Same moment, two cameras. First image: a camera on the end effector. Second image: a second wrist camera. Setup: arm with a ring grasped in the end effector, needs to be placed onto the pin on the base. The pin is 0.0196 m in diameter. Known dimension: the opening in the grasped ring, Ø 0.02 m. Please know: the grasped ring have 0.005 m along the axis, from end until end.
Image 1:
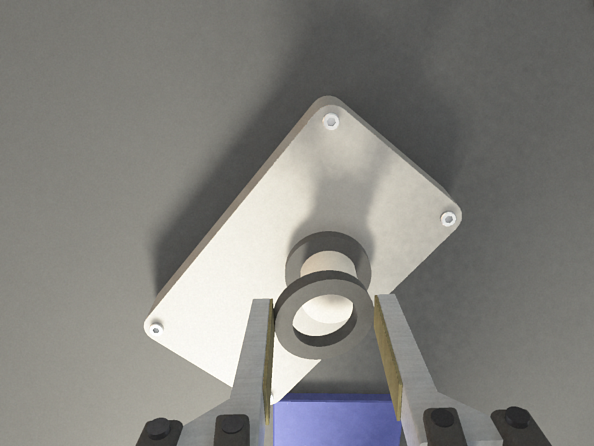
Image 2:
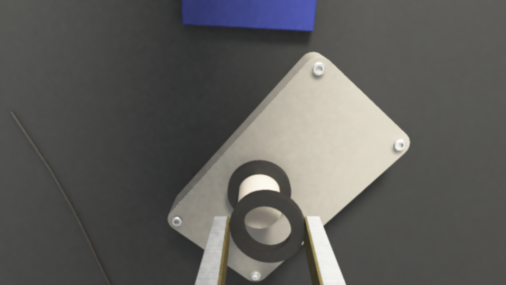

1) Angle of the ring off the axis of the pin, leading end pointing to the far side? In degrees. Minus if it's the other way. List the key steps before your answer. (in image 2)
Leading end at (268, 223)
10 mm back along its center line: (264, 235)
If it were straight, that would be at (268, 238)
The difference has a component of 2.3 px to the near side
At about 2.14 px/mm, that's 2.3 / 2.14 = 1.1 mm
Its rear end leans asin(1.1 / 10) = 6° that way, so its leading end points to the far side
So: +6

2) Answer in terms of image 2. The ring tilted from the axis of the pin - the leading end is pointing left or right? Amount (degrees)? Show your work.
Leading end at (268, 223)
10 mm back along its center line: (264, 235)
If it were straight, that would be at (268, 238)
The difference has a component of 4.5 px left
At about 2.57 px/mm, that's 4.5 / 2.57 = 1.8 mm
Its rear end leans asin(1.8 / 10) = 10° that way, so its leading end points right
So: Right, 10°

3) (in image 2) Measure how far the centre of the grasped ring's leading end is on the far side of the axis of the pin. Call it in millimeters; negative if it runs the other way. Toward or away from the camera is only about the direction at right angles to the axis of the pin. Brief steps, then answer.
Image 2: leading end at (268, 223), pin at (259, 209)
Image 1: leading end at (321, 310), pin at (330, 298)
Let g be the gap along the axis, d the offset away from image 2's camera, and s the offset to the right in image 2
s ≈ 3.4 mm
In image 2 it looks 5.6 mm out along the axis: 0.53 g + 0.85 d - 0.02 s = 5.6
In image 1 it looks 3.5 mm out along the axis: 0.54 g - 0.84 d - 0.05 s = 3.5
Solving: g = 8.7 mm, d = 1.2 mm
So: +1.2
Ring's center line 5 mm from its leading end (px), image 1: (325, 321)
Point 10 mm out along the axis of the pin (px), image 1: (333, 315)
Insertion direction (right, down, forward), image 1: [0.00, -0.40, 0.92]
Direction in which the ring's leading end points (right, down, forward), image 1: [-0.19, -0.48, 0.86]
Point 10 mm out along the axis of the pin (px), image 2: (259, 222)
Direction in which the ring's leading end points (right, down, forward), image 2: [0.18, -0.26, 0.95]
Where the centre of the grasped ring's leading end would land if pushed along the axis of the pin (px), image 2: (267, 211)
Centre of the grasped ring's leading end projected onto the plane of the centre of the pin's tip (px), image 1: (320, 295)
